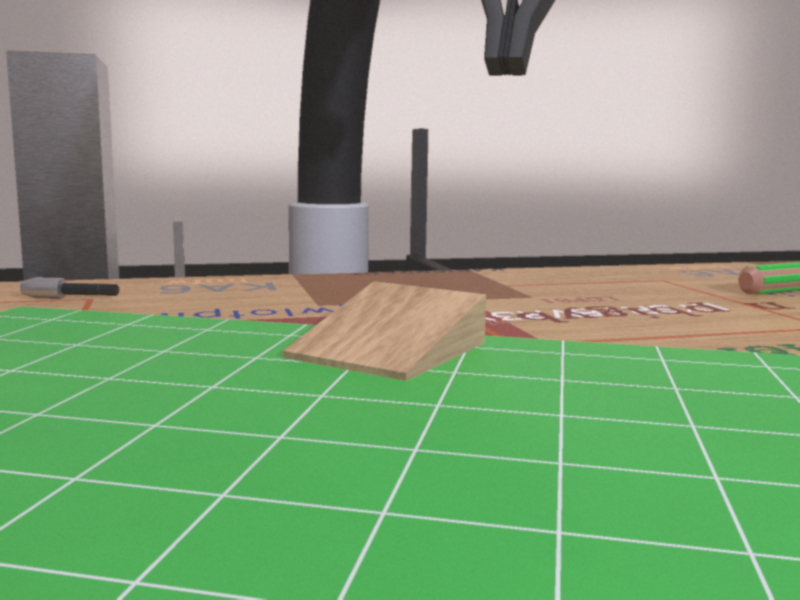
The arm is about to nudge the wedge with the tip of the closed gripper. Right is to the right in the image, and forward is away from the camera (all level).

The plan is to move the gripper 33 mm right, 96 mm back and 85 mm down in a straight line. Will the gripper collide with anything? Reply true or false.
false
